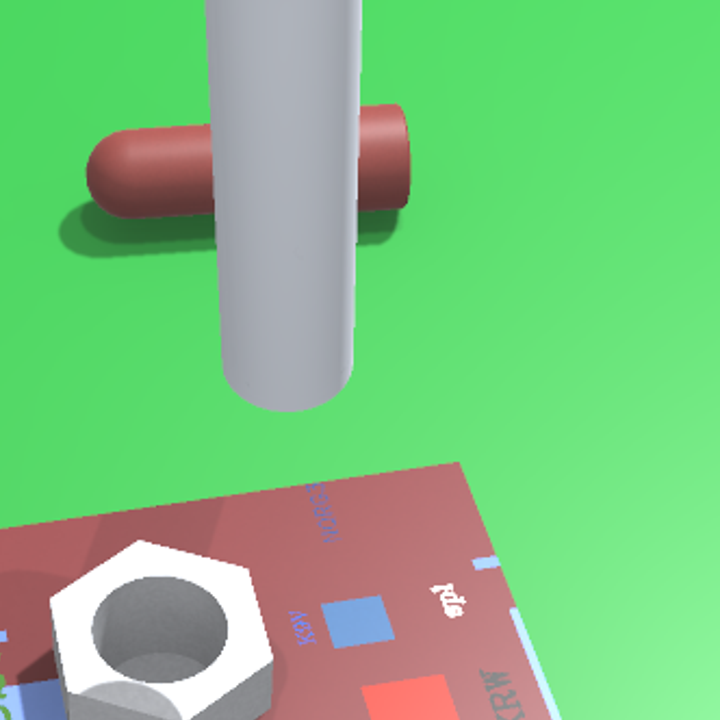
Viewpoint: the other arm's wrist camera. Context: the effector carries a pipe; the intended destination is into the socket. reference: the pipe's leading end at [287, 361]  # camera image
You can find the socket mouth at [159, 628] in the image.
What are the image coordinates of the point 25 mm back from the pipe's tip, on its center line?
[285, 210]
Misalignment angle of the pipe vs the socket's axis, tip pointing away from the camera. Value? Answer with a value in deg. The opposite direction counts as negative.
5
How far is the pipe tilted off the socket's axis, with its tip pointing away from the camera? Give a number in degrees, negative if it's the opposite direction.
5
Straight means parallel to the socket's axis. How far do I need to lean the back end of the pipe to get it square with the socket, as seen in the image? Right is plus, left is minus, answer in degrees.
2°
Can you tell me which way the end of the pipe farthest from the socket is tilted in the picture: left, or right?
Left
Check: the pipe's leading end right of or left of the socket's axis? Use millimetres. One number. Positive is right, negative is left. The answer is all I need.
15.2
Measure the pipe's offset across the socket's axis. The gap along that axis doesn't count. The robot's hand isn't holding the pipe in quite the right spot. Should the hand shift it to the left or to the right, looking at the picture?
It should shift it to the left.
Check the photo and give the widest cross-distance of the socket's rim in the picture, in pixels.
137
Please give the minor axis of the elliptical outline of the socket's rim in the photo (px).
107
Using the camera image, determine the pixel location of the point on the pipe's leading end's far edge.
[286, 312]
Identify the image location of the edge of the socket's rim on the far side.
[161, 575]
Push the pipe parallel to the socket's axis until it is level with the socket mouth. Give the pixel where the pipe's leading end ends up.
[276, 597]
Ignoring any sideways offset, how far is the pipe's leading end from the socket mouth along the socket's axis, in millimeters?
43.4 mm
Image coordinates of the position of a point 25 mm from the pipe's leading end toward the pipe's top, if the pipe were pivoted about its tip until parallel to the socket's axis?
[294, 196]
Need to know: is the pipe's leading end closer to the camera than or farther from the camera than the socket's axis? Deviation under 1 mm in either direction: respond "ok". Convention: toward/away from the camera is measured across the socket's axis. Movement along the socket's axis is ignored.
farther
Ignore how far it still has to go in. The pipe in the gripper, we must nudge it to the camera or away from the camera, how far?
To the camera, 5.5 mm.
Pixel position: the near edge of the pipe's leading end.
[288, 411]
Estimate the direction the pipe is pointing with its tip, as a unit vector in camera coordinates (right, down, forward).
[0.06, 0.65, 0.76]
